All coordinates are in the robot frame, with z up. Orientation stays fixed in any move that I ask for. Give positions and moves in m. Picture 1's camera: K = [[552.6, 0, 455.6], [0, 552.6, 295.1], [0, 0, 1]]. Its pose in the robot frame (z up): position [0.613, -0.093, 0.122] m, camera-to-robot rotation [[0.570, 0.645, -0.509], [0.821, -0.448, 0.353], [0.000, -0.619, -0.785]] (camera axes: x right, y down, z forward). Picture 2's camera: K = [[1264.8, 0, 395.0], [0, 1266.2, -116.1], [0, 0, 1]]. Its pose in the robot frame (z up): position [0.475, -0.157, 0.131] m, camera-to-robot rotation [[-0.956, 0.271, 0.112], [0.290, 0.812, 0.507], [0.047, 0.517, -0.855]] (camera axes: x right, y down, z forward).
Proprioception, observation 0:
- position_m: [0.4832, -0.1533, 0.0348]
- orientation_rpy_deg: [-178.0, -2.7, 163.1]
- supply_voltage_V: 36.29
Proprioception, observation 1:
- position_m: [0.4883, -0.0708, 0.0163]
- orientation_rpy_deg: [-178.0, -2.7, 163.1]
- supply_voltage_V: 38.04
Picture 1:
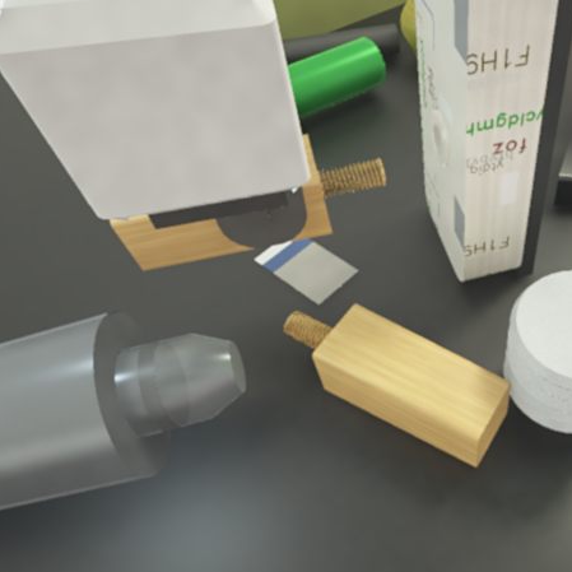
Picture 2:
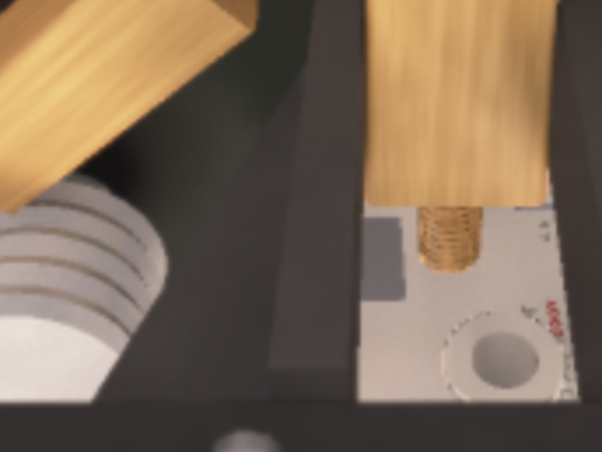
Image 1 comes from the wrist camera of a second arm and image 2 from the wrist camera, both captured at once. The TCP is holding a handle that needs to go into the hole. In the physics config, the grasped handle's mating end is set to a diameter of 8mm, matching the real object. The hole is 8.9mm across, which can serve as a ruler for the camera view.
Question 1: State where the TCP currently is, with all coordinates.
[0.4883, -0.0708, 0.0163]
